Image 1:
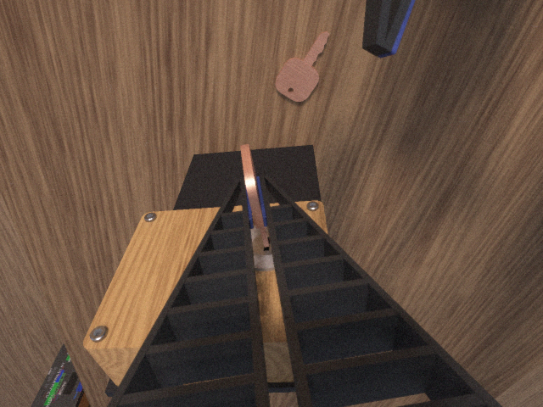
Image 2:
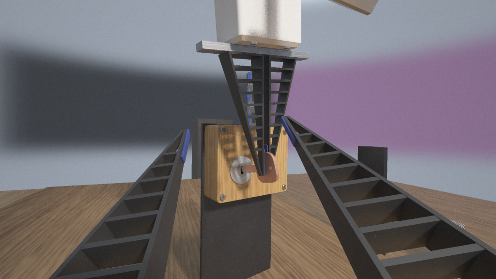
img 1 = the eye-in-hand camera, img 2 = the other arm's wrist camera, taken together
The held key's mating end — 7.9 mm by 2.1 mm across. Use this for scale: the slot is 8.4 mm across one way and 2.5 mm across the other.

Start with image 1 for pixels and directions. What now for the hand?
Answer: Tilt the held key's tail end 2.5° right and 10.2° away from the camera, pivoting on its tip. Turn it 8.3° clockwise, as seen from its tail end. Then push it straight in.
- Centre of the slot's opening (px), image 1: [266, 243]
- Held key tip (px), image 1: [266, 243]
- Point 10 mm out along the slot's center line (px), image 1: [264, 227]
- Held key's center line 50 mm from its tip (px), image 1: [246, 160]
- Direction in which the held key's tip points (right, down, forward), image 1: [0.12, 0.65, 0.75]
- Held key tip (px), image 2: [242, 169]
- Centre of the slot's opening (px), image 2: [242, 170]
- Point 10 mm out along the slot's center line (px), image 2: [247, 171]
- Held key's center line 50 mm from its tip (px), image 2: [275, 166]
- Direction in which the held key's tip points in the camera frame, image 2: [-0.59, 0.16, 0.79]
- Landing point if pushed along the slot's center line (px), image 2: [242, 169]
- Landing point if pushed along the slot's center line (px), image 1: [266, 244]
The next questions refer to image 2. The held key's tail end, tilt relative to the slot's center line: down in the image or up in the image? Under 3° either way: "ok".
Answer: Up
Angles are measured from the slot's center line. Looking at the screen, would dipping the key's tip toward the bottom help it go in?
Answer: No
